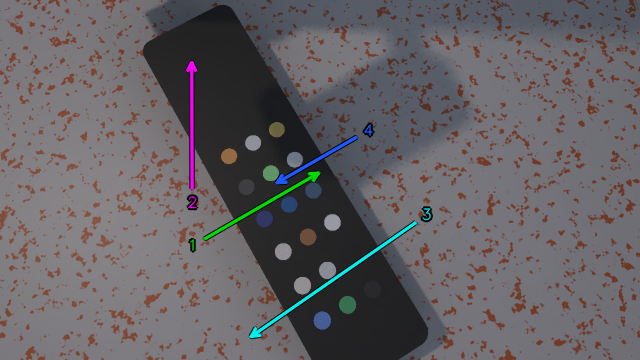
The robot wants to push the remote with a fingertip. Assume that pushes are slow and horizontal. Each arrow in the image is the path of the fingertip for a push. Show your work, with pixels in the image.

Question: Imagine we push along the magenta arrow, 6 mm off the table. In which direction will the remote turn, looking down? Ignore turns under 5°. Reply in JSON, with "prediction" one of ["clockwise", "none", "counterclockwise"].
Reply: Center of mass: (277, 185)
Path: (192, 188) to (191, 62)
Looking along the push, its line passes 40 mm left of the center of mass.
Pushing on the left turns it clockwise.
Answer: {"prediction": "clockwise"}
